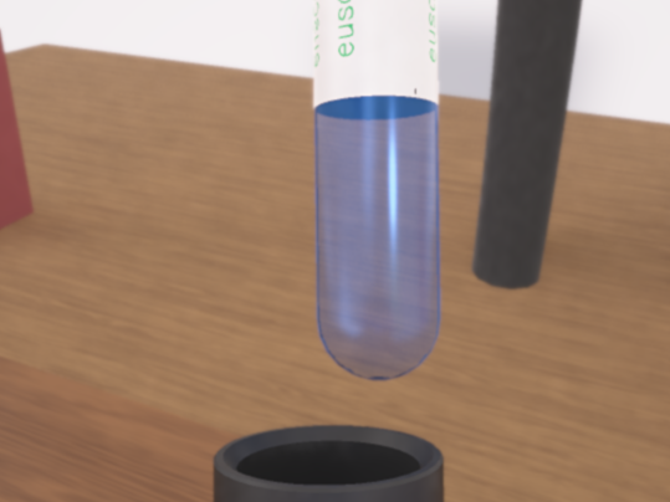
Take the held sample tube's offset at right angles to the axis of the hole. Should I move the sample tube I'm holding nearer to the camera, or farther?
I should move it nearer.
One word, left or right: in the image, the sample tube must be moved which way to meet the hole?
left
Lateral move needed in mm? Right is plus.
-8 mm
